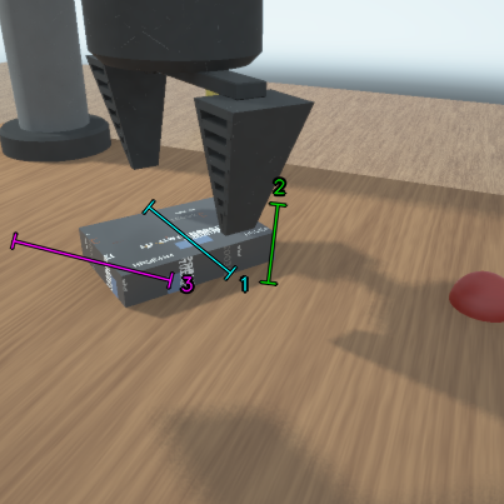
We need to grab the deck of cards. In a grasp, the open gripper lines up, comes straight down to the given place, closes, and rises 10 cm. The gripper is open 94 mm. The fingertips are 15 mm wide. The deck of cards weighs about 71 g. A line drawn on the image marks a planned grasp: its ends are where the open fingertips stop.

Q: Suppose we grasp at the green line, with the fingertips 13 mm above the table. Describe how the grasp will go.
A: It slips out as the fingers close.
